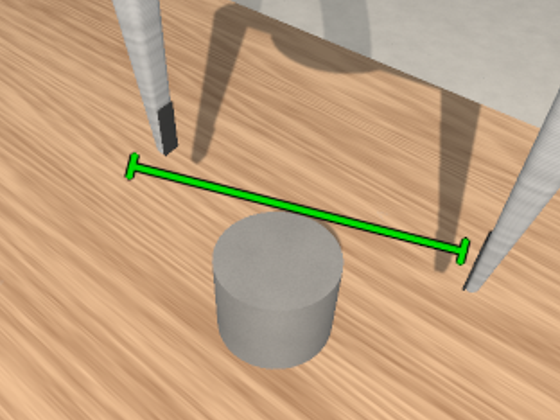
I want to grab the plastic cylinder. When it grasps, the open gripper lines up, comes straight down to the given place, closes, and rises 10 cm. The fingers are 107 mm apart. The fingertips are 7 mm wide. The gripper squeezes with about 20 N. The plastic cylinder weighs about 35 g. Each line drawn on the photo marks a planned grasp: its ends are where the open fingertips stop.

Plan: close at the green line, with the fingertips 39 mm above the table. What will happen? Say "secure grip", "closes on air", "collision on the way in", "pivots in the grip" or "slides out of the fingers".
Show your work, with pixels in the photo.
Open fingertips: (132, 166) and (463, 251)
Way in: clear.
Between the pads: nothing. They close 7 mm short of it.
Answer: closes on air
